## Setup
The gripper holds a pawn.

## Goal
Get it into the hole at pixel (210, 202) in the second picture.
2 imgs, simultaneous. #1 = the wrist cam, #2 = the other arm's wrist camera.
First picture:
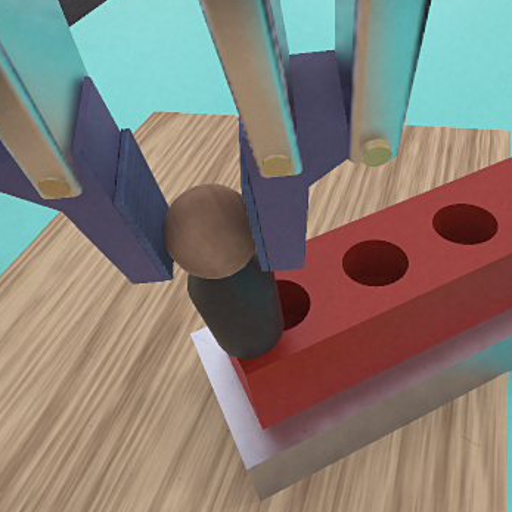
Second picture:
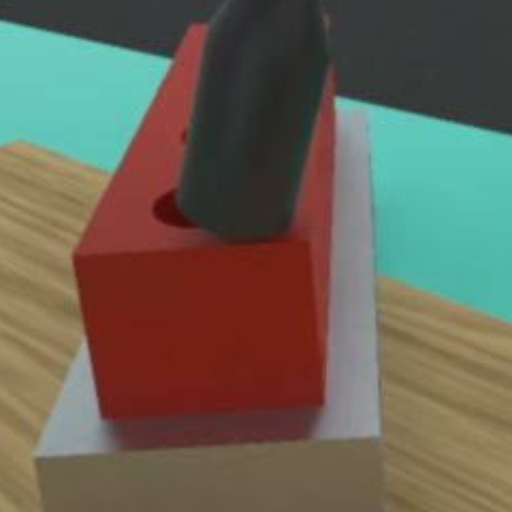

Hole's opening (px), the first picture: (276, 304)
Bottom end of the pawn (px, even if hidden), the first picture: (248, 325)
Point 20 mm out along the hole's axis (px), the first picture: (268, 266)
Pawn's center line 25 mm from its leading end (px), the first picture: (237, 295)
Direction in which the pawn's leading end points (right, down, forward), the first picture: [0.07, 0.44, 0.89]
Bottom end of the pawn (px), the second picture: (235, 207)
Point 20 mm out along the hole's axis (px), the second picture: (199, 113)
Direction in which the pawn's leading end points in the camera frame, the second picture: [-0.22, 0.88, 0.42]
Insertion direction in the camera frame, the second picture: [0.07, 0.94, 0.34]
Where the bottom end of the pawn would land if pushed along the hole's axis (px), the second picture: (237, 226)
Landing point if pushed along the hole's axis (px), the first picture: (250, 332)

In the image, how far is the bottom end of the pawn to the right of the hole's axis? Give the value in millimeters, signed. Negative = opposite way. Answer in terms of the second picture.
4.8

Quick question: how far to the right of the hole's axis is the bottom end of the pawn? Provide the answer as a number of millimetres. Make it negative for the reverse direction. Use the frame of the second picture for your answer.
4.8

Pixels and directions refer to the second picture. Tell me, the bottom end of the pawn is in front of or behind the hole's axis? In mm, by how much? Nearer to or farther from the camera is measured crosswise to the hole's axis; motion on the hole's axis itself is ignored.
13.6 mm in front

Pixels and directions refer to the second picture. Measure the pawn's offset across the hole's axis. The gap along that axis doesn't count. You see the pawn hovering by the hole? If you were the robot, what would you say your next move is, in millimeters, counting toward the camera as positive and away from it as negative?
-13.6 mm

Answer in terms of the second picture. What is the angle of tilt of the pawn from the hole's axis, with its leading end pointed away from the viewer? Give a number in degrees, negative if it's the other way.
8

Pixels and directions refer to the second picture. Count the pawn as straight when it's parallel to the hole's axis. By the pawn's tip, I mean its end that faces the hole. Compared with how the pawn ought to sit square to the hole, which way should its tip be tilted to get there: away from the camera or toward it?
Toward it

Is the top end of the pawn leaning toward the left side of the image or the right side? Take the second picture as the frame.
Right side

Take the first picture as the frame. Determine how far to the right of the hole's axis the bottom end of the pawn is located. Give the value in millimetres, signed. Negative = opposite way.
-10.8

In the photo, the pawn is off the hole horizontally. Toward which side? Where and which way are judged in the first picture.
The left side

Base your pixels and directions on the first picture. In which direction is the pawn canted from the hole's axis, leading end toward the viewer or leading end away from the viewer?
Away

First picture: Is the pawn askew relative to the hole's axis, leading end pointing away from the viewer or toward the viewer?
Away
